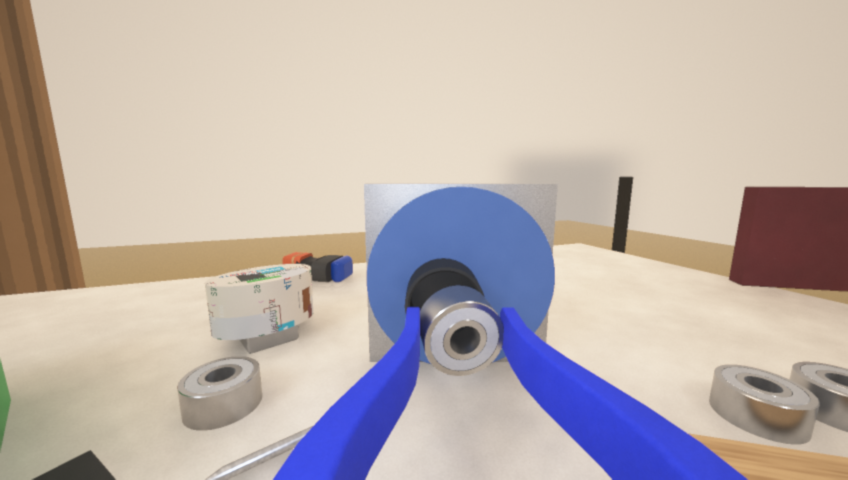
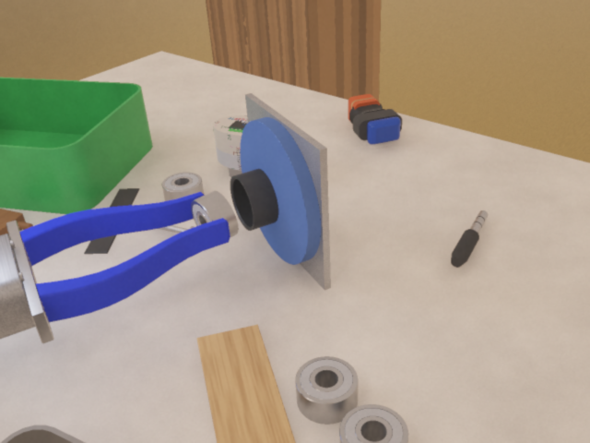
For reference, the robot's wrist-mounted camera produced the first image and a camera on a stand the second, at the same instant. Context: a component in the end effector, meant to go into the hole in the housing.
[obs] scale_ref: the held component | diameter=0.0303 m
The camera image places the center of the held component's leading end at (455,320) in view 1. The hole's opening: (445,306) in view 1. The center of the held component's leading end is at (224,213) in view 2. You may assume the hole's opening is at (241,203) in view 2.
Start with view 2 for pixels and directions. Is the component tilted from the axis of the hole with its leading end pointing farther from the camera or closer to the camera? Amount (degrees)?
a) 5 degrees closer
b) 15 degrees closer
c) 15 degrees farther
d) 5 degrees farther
d
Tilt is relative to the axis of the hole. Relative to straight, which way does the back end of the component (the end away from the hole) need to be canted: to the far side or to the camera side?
Far side
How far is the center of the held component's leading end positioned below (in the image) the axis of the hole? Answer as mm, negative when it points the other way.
2.3
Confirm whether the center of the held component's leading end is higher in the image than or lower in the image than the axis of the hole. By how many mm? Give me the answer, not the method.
Lower, 2.3 mm
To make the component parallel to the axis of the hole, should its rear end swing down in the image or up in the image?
Up
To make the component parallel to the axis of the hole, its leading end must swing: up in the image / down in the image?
Down
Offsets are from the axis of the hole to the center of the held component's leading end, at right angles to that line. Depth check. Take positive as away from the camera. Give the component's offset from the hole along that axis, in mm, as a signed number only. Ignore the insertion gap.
-2.3
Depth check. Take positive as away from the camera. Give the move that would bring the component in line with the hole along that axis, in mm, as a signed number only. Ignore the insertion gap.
+2.3
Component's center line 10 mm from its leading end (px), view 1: (461,333)
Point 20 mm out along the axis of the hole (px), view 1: (448,326)
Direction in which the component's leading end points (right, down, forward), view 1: [-0.16, -0.26, 0.95]
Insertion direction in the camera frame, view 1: [0.00, -0.18, 0.98]
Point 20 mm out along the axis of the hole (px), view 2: (211,213)
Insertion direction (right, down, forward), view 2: [0.88, -0.30, 0.37]
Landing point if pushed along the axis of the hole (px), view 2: (243,206)
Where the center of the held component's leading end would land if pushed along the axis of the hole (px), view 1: (452,308)
